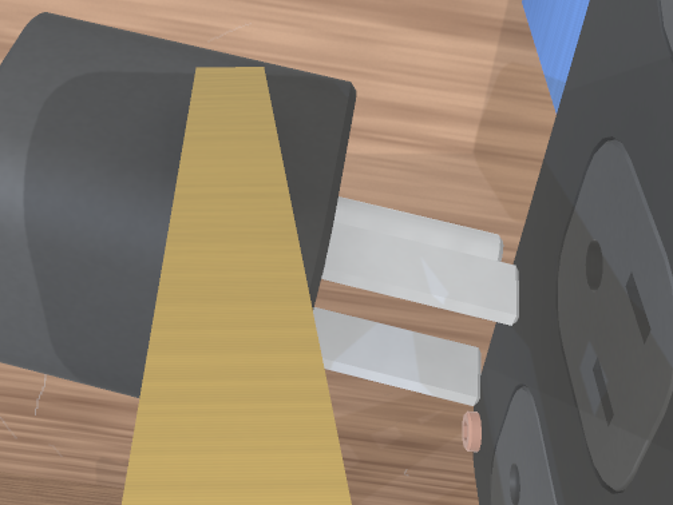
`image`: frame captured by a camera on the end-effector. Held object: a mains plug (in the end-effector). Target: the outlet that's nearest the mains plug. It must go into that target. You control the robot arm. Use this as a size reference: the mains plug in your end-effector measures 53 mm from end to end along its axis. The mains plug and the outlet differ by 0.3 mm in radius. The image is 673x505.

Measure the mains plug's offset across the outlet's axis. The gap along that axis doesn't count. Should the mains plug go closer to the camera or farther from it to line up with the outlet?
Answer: Closer

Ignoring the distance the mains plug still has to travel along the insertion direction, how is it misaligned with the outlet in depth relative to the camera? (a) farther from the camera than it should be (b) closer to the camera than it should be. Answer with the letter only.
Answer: a

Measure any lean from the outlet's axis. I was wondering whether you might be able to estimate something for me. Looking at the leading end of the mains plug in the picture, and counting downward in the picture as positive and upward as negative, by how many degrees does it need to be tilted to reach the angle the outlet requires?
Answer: -10°
